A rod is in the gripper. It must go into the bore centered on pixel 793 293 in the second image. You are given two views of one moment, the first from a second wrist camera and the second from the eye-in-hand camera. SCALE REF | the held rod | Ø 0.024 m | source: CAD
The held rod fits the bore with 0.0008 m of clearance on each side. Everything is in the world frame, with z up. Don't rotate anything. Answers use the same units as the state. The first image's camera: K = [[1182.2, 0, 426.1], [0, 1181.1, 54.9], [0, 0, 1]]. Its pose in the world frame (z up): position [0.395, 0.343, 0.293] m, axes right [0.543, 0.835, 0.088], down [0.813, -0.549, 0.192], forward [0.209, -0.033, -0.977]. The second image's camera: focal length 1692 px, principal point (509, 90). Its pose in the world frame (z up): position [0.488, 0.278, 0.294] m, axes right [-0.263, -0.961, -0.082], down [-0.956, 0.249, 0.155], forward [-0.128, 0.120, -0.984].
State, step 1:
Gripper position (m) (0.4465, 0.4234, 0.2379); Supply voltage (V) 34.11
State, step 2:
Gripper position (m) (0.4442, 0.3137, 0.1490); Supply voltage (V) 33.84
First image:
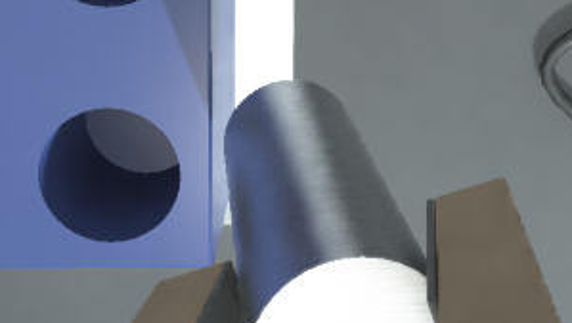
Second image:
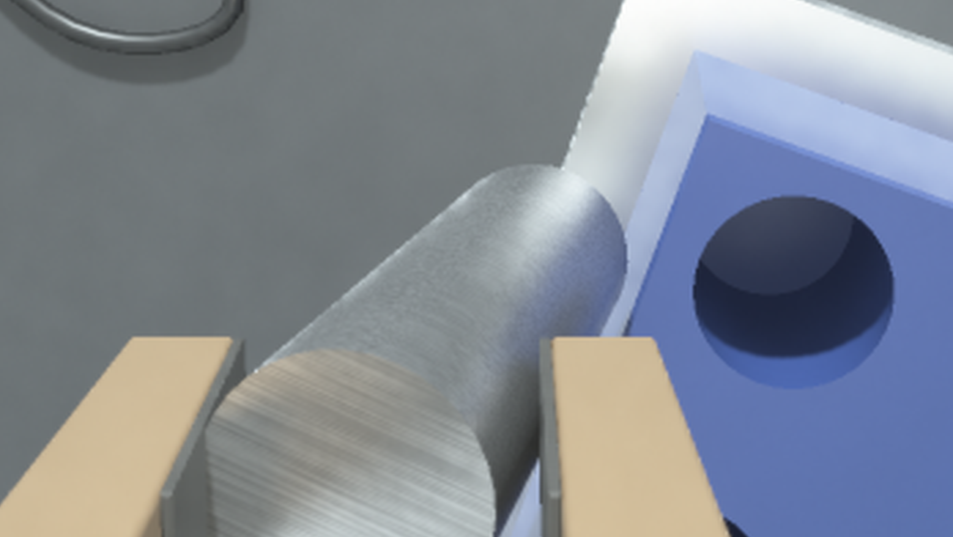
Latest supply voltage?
33.84 V
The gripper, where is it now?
(0.4442, 0.3137, 0.1490)
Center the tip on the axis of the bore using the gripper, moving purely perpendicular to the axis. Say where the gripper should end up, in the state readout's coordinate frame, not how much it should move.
(0.4312, 0.2830, 0.1490)
